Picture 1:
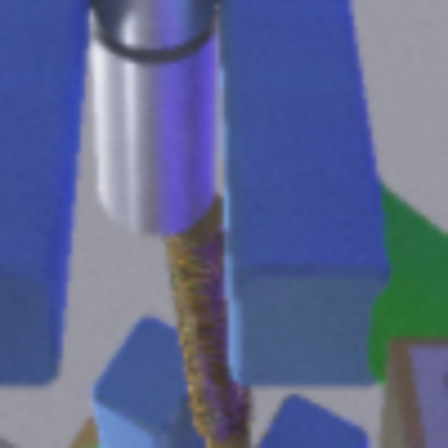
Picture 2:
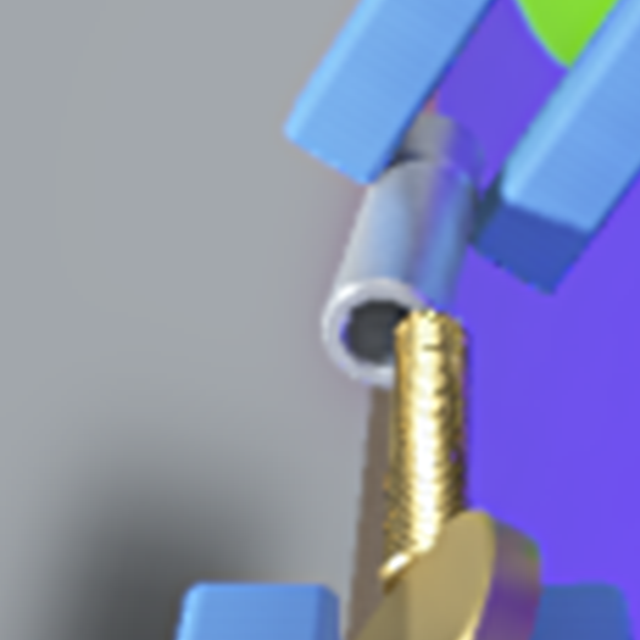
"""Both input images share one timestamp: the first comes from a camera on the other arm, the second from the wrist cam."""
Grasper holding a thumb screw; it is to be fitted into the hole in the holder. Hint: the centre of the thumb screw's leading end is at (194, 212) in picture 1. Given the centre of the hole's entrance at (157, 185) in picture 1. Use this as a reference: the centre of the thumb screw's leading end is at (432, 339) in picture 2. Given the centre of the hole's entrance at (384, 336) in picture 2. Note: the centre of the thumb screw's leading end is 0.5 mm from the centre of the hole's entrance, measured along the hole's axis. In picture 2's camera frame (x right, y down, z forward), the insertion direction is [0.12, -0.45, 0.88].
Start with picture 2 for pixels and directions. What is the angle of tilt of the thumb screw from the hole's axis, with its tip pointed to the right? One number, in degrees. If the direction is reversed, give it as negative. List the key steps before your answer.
Tip at (432, 339)
30 mm back along its center line: (426, 594)
If it were straight, that would be at (374, 589)
The difference has a component of 51.9 px to the right
At about 15.75 px/mm, that's 51.9 / 15.75 = 3.3 mm
Its tail end leans asin(3.3 / 30) = 6° that way, so its tip points to the left
Final answer: -6
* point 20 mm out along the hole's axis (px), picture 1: (159, 318)
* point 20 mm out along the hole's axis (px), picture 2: (341, 488)
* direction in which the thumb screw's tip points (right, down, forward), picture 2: [0.01, -0.46, 0.89]
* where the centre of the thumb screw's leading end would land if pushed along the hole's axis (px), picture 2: (433, 336)
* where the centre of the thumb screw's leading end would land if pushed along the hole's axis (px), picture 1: (194, 209)
